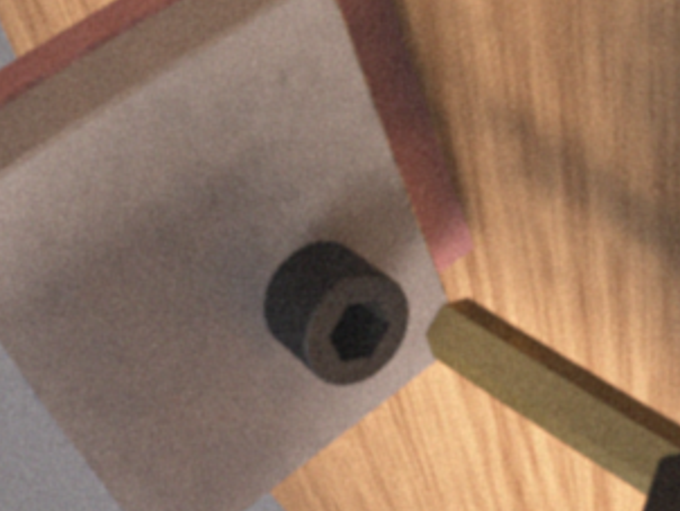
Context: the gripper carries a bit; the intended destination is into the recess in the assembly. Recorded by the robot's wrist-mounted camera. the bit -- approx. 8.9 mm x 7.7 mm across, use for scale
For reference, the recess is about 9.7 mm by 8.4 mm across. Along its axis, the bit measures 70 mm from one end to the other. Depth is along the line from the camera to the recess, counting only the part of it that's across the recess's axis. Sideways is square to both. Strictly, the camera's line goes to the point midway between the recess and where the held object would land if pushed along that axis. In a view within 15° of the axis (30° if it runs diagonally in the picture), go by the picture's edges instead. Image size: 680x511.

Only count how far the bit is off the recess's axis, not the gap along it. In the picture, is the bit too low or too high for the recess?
It's too high in the picture.
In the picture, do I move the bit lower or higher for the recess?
Move it lower in the picture.
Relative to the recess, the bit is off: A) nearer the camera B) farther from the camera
B
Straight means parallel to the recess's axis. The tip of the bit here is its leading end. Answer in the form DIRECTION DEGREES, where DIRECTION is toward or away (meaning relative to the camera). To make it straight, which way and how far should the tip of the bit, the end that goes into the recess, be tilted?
away 9
